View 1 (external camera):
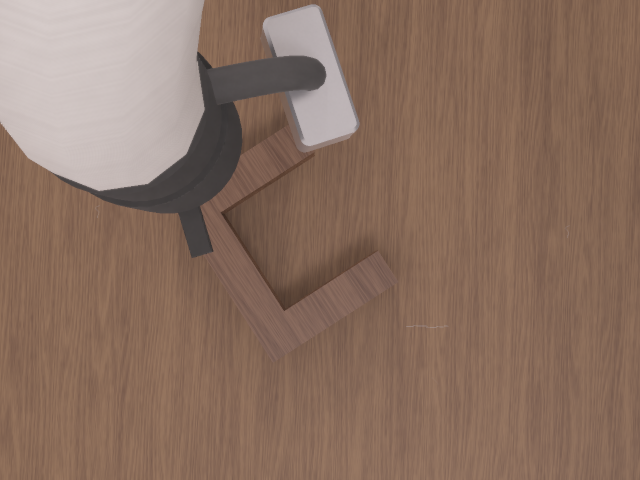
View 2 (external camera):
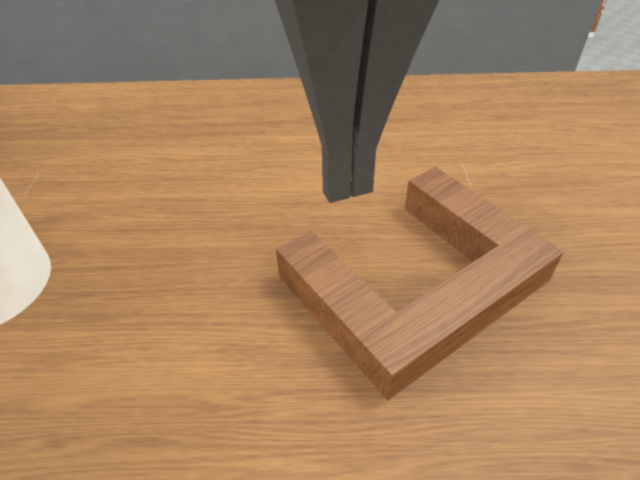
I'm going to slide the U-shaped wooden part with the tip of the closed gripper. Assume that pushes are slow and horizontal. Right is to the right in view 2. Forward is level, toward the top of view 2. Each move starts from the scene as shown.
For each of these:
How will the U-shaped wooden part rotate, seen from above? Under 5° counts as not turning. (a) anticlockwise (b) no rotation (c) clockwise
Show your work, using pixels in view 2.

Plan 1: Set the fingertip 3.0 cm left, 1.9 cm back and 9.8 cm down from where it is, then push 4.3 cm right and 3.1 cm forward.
Center of mass: (428, 275)
Path: (287, 363) to (367, 313)
Looking along the push, its line passes 0.1 cm right of the center of mass.
That leaves almost no lever to turn it.
Answer: b

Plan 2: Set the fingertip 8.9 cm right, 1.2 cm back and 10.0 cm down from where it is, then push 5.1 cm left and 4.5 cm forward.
Center of mass: (428, 275)
Path: (513, 350) to (405, 285)
Looking along the push, its line passes 1.5 cm left of the center of mass.
Pushing on the left turns it clockwise.
Answer: c

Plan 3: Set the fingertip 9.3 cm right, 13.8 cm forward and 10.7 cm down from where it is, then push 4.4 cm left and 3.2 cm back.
Center of mass: (428, 275)
Path: (461, 182) to (407, 211)
Looking along the push, its line passes 5.5 cm right of the center of mass.
Pushing on the right turns it counterclockwise.
Answer: a

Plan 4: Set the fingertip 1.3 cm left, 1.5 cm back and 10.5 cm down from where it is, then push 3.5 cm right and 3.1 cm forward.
Center of mass: (428, 275)
Path: (320, 363) to (380, 315)
Looking along the push, its line passes 0.1 cm left of the center of mass.
That leaves almost no lever to turn it.
Answer: b

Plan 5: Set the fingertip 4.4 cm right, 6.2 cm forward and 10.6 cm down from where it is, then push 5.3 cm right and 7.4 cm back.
Center of mass: (428, 275)
Path: (409, 256) to (527, 357)
Looking along the push, its line passes 0.5 cm left of the center of mass.
Pushing on the left turns it clockwise.
Answer: c

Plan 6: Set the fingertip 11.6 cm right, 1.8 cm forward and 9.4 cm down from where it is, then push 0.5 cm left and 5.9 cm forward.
Center of mass: (428, 275)
Path: (551, 298) to (512, 225)
Looking along the push, its line passes 6.2 cm right of the center of mass.
Pushing on the right turns it counterclockwise.
Answer: a
